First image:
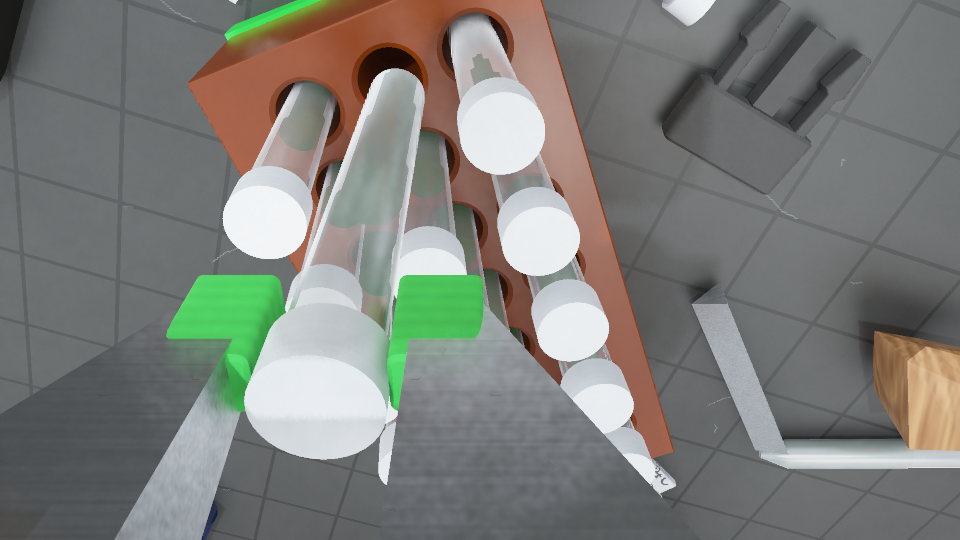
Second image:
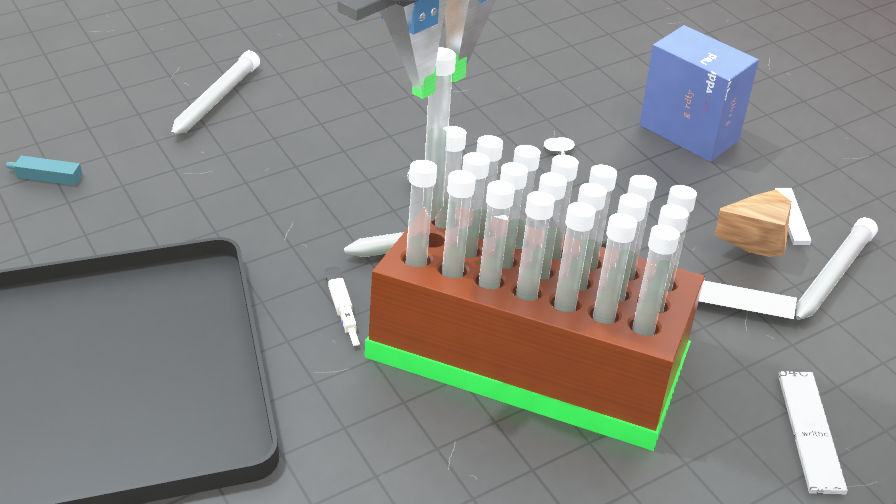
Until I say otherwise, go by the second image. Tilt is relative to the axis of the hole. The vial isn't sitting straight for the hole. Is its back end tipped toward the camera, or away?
Toward
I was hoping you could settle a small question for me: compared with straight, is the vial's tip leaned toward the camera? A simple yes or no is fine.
No
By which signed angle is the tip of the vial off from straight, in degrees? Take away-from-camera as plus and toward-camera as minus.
+4°
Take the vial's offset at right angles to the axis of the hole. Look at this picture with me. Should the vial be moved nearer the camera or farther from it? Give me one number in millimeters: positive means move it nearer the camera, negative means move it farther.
+4.3 mm
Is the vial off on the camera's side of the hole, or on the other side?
the other side
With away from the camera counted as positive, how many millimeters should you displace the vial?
-4.3 mm
